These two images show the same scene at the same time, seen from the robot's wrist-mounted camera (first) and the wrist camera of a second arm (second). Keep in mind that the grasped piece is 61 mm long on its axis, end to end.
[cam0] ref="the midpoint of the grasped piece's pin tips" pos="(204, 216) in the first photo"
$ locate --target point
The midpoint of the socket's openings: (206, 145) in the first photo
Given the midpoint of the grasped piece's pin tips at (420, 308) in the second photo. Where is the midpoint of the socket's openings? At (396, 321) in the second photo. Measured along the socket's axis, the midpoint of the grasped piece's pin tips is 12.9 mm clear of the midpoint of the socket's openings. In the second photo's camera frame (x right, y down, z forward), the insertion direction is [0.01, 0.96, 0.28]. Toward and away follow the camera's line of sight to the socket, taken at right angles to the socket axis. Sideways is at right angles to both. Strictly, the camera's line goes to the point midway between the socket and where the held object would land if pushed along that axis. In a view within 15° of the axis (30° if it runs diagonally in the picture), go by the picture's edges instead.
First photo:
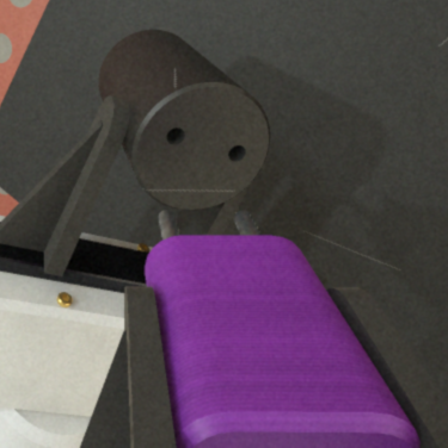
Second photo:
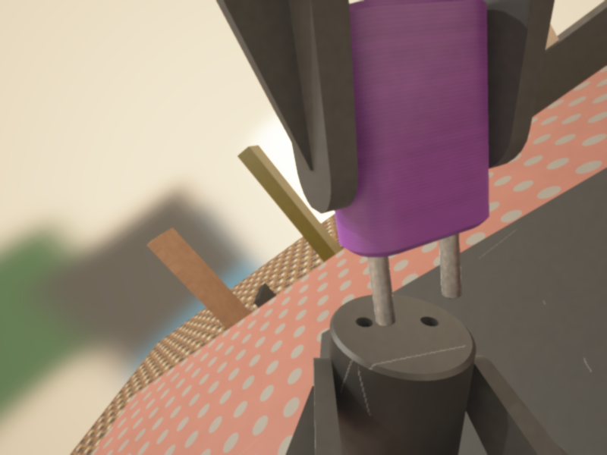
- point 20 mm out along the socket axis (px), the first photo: (238, 184)
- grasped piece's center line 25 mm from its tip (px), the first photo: (229, 284)
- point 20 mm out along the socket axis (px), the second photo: (402, 257)
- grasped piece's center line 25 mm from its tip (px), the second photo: (411, 206)
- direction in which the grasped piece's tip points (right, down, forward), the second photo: [0.18, 0.94, 0.28]
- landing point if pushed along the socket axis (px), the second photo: (415, 354)
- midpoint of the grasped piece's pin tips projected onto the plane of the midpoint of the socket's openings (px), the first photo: (187, 188)

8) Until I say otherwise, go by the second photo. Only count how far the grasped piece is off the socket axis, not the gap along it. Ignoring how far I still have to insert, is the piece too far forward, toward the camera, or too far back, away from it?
It's too far forward.

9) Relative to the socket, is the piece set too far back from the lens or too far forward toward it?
Too far forward toward the lens, 13.0 mm.

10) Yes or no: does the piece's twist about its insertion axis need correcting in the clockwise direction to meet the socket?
Yes

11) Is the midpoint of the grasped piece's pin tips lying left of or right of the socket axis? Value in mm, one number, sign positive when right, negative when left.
5.3

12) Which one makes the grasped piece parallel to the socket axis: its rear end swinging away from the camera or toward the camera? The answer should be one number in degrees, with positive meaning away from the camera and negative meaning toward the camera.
4

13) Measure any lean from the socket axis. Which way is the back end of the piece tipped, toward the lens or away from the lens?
Toward the lens

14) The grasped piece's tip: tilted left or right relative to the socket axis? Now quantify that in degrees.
9° right

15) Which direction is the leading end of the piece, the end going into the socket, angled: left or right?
right

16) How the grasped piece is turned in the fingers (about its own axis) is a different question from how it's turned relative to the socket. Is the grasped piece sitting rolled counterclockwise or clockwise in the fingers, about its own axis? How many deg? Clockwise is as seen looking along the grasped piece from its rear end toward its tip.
0°
